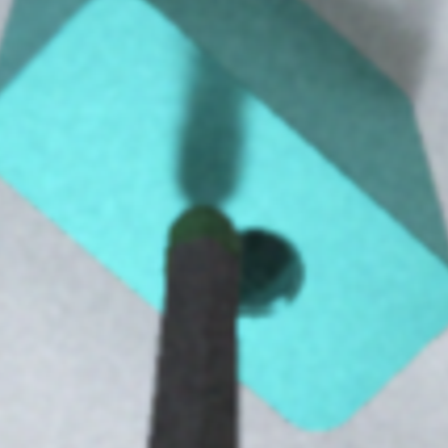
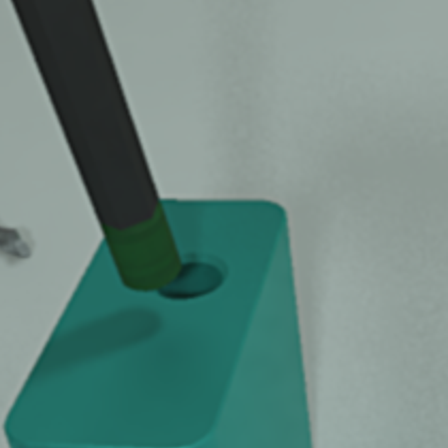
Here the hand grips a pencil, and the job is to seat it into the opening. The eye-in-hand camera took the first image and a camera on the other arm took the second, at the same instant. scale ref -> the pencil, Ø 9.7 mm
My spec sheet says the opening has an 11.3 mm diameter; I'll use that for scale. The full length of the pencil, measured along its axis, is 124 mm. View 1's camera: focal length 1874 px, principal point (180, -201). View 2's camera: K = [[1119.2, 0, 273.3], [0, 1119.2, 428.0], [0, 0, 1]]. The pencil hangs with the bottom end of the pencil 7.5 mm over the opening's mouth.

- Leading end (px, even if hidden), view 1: (202, 239)
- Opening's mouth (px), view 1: (254, 273)
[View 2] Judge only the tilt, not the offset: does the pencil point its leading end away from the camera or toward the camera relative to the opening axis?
Away
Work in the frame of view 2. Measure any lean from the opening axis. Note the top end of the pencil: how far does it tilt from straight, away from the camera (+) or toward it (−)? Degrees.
-4°
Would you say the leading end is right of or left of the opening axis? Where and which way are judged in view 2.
Left
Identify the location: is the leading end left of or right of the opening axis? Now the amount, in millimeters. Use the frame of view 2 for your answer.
Left, 5.4 mm
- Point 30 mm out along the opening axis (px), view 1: (261, 393)
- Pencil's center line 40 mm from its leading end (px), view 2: (65, 36)
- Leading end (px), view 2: (152, 275)
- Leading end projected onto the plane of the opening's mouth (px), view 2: (161, 314)
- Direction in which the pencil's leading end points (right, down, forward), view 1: [0.03, -0.10, 0.99]
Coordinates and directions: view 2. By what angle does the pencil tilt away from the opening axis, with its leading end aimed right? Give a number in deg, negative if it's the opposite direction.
7
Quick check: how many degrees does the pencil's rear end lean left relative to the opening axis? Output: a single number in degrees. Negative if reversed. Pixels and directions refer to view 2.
7
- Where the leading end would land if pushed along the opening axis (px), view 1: (203, 213)
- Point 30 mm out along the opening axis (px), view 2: (156, 106)
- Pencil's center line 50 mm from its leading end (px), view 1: (194, 401)
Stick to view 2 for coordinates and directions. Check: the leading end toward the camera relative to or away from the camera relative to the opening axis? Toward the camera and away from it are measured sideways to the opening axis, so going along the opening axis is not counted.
Toward
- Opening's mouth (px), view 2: (187, 275)
